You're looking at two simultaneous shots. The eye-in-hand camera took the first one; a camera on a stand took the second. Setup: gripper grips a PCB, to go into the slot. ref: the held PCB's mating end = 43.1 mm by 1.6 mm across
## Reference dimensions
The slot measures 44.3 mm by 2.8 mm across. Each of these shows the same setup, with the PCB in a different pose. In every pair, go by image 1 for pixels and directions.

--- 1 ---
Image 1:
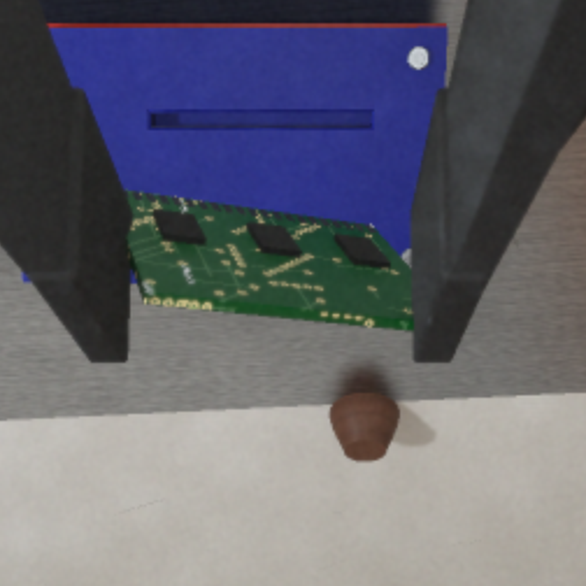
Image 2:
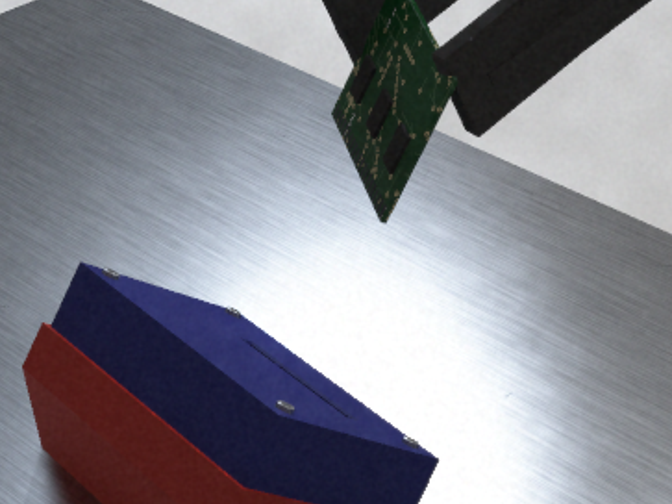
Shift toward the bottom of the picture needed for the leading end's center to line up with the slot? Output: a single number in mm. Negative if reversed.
-11.8
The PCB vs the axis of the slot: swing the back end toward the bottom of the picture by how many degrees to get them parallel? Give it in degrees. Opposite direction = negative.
-13
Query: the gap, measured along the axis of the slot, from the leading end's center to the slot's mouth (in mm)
50.9 mm

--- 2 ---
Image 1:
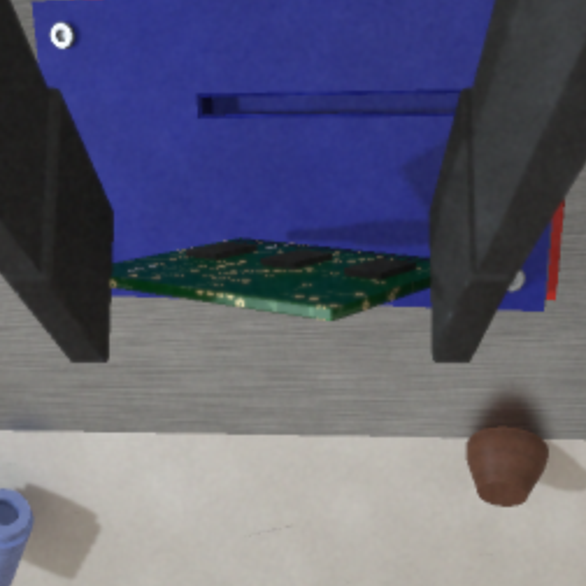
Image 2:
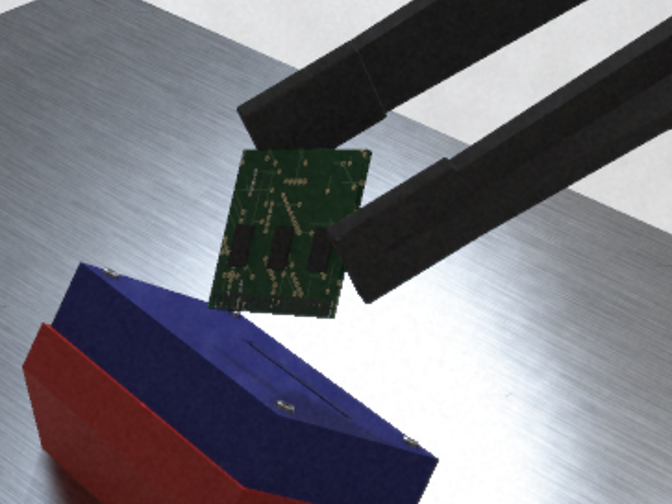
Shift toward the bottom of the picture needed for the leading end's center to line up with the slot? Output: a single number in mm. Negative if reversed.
-21.6
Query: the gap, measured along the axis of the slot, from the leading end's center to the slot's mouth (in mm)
13.9 mm

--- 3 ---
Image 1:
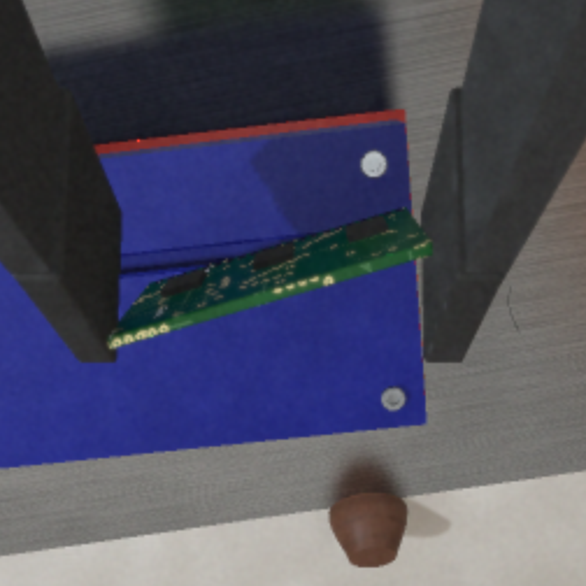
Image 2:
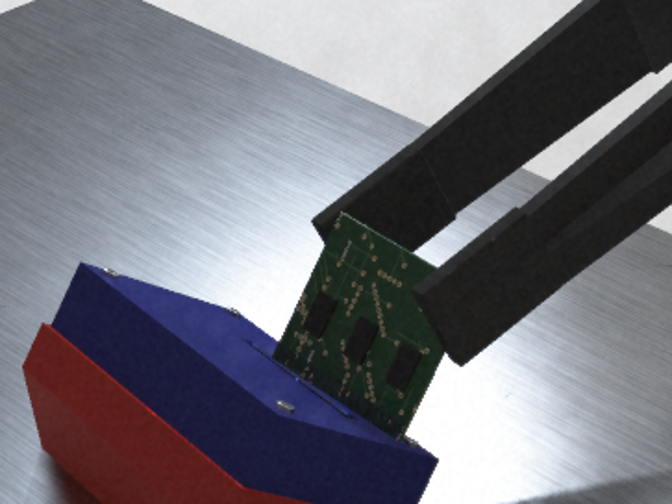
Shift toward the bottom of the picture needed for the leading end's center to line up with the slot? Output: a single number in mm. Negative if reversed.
1.6
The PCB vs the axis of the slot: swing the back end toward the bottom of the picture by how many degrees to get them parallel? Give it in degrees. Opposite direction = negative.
0
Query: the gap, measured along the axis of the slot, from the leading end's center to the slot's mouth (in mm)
1.3 mm
